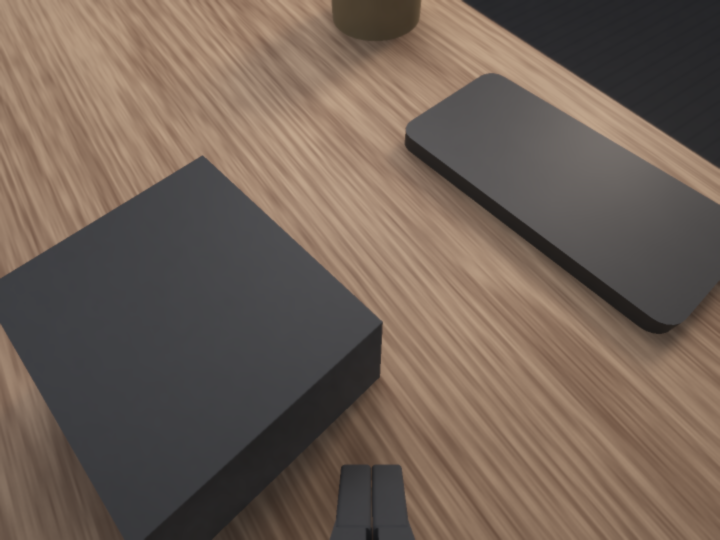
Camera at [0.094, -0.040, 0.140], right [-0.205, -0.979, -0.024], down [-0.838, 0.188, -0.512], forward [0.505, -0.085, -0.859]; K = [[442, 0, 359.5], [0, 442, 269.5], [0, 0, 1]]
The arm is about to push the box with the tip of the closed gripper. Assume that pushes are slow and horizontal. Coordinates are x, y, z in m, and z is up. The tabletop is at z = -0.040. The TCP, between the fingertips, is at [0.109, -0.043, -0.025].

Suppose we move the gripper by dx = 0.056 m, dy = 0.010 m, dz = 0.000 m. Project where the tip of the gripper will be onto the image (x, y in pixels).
[316, 336]

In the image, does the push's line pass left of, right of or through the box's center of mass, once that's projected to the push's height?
Right of it

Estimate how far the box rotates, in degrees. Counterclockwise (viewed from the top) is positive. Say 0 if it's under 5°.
23
